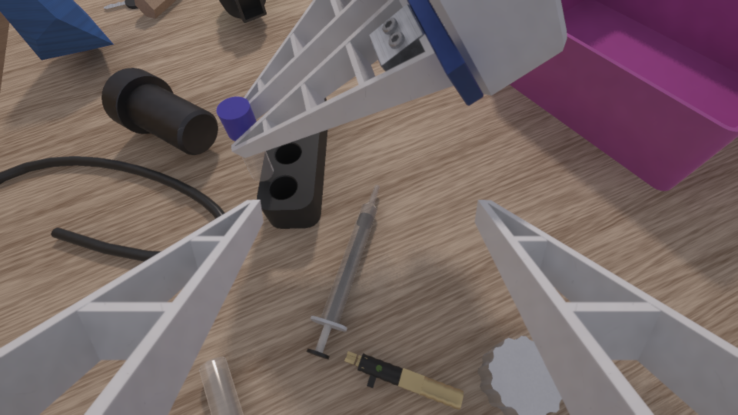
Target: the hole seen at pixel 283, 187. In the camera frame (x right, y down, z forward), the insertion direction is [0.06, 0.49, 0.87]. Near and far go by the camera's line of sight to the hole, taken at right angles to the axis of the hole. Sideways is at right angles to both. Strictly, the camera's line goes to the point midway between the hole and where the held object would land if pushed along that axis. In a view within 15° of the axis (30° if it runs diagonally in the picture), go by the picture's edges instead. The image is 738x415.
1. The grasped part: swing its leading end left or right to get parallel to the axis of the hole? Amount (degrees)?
3° right
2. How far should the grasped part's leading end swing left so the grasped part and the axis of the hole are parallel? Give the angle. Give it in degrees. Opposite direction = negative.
-3
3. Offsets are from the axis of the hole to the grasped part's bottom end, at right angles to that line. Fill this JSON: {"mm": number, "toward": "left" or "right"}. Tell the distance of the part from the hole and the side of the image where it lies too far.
{"mm": 6, "toward": "left"}
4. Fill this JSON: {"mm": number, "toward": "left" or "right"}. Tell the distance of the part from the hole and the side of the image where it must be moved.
{"mm": 6, "toward": "right"}
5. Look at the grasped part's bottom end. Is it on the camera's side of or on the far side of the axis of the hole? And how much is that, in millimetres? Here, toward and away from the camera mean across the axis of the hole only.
10 mm to the far side
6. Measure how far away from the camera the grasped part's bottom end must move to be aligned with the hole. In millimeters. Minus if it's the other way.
-10
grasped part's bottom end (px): (262, 173)
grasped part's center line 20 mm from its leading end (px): (252, 149)
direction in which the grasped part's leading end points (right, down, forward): [0.03, 0.53, 0.85]
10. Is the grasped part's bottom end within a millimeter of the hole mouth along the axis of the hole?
no
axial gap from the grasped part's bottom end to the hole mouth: 6 mm
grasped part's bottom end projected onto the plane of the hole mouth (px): (266, 179)
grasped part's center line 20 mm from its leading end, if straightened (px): (250, 151)
